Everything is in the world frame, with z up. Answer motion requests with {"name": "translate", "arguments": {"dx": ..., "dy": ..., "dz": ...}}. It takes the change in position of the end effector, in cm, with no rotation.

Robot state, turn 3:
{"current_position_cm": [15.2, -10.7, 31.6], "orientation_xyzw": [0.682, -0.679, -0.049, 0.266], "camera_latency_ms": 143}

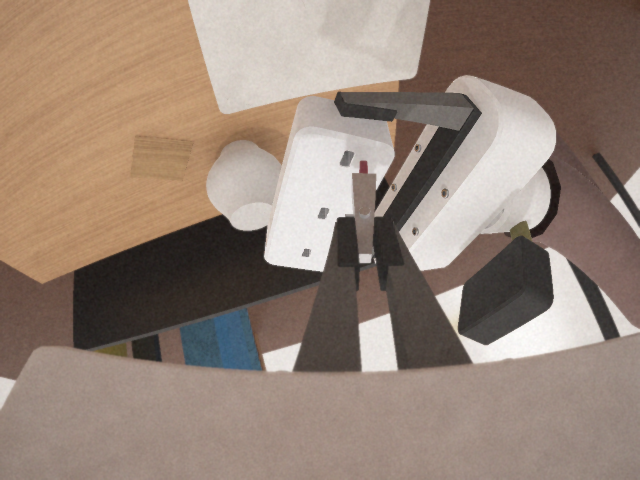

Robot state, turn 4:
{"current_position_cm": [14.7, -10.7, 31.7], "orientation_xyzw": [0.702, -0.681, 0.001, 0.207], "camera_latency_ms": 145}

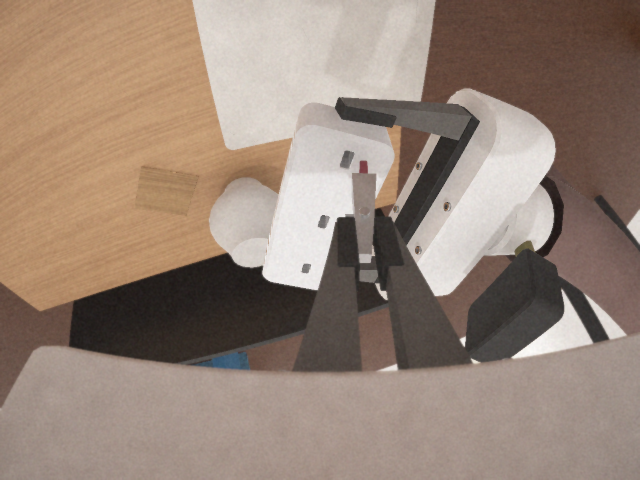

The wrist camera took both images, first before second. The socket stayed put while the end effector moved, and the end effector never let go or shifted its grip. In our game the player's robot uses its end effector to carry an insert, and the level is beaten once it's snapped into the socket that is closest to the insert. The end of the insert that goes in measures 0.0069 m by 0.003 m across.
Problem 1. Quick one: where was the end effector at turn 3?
[15.2, -10.7, 31.6]
